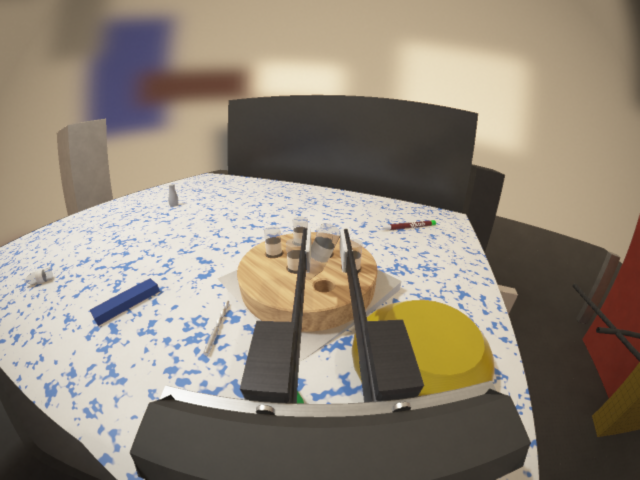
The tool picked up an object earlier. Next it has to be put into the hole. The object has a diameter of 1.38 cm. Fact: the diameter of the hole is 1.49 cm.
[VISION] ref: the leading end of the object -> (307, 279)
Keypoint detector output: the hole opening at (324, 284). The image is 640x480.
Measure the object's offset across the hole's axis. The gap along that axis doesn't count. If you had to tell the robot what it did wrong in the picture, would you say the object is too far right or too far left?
I'd say it's too far left.

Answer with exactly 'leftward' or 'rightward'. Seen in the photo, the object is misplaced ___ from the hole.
leftward

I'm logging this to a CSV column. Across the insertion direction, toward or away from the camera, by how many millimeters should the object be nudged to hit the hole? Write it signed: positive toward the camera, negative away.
-4.1

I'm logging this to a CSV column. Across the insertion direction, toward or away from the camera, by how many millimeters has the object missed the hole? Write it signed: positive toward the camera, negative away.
4.1

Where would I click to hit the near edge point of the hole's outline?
(324, 291)

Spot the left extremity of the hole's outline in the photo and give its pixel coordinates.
(313, 285)

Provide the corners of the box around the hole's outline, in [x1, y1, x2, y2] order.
[313, 278, 334, 291]

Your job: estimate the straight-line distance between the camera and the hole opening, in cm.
18.7 cm

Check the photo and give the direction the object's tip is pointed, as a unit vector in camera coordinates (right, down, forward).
[-0.38, 0.81, 0.44]

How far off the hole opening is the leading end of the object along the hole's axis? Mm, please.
8.5 mm

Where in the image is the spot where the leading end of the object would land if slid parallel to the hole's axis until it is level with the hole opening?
(307, 288)
